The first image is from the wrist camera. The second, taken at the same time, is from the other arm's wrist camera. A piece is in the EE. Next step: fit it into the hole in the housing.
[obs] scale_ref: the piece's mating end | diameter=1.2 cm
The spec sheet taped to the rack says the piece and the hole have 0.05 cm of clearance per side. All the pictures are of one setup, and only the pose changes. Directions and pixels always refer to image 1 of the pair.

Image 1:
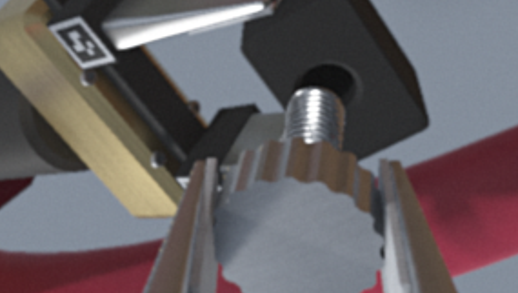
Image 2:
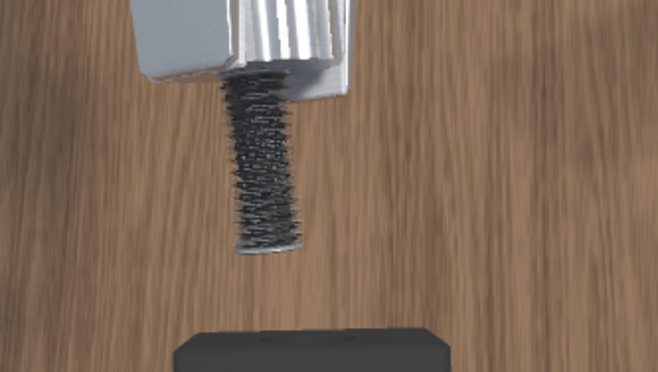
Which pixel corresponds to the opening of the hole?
(328, 91)

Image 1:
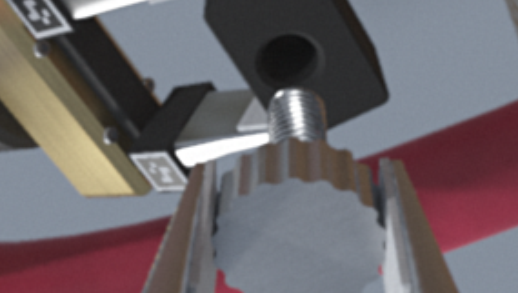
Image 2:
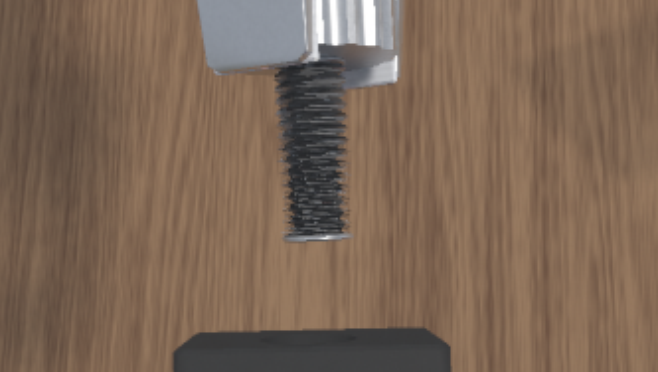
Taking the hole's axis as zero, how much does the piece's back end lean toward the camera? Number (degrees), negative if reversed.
0
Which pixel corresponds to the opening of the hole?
(290, 62)

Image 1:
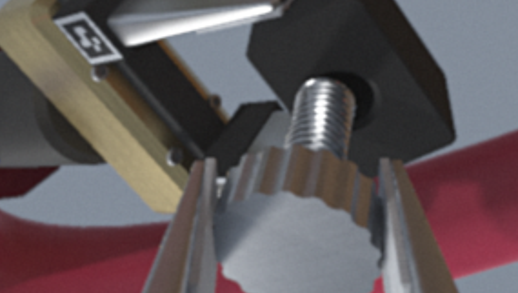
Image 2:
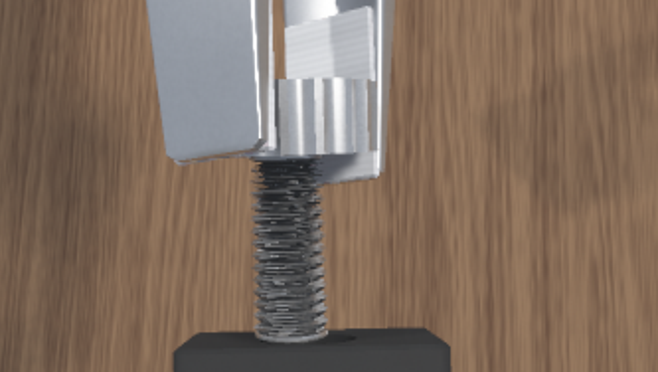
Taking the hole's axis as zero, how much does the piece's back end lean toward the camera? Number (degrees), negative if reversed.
-4
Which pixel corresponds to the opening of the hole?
(342, 101)

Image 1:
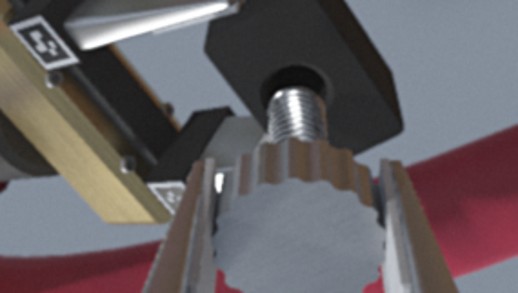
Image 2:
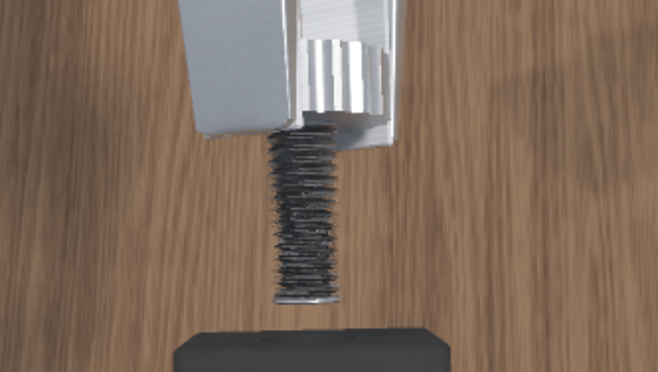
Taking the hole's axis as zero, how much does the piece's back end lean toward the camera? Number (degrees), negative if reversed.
0
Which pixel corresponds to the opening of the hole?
(296, 94)

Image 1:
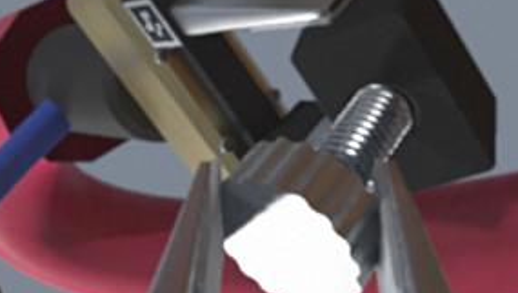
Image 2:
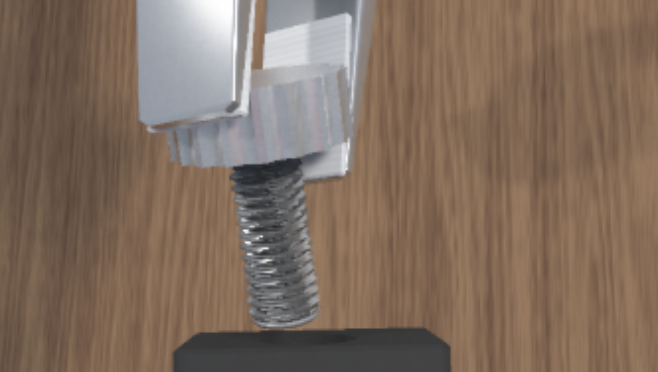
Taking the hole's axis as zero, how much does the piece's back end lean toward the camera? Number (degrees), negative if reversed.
-7
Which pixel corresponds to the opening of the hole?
(382, 115)
